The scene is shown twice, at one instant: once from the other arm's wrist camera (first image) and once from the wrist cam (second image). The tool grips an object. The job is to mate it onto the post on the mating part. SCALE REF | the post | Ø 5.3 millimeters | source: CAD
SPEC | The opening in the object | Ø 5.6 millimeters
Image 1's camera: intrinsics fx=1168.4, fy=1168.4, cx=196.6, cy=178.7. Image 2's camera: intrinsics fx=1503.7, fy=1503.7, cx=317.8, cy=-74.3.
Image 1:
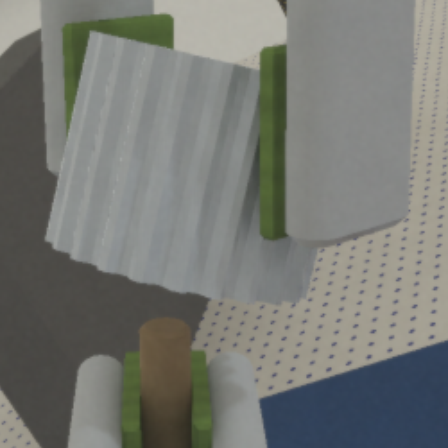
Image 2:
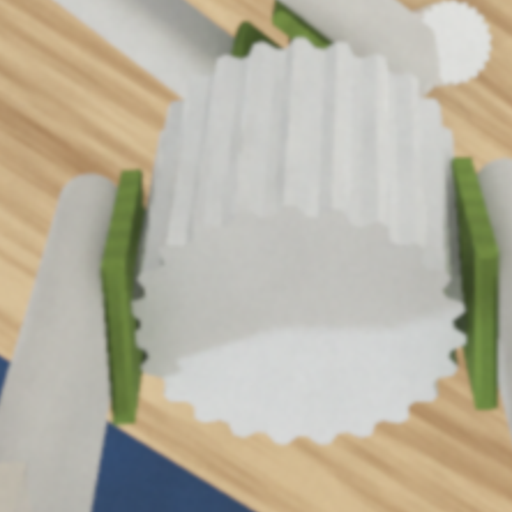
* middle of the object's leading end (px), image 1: (176, 264)
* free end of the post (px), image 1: (164, 324)
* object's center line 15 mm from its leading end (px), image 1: (210, 118)
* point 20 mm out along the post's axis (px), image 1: (160, 133)
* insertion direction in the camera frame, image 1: [0.01, 0.97, 0.24]
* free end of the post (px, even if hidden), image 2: (318, 120)
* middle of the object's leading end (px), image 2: (306, 157)
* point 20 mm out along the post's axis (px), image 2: (325, 221)
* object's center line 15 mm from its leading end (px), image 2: (299, 278)
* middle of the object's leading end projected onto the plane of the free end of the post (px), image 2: (304, 126)
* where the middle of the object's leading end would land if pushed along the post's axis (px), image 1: (177, 326)

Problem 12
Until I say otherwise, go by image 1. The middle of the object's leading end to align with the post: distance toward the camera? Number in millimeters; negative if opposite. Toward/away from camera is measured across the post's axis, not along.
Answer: -0.6

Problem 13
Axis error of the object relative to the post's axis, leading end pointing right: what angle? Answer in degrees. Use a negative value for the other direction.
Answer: -14

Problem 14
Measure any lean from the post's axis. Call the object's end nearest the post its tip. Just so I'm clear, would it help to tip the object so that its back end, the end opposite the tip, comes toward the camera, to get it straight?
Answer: Yes

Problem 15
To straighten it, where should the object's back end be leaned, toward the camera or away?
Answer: It should be leaned toward the camera.
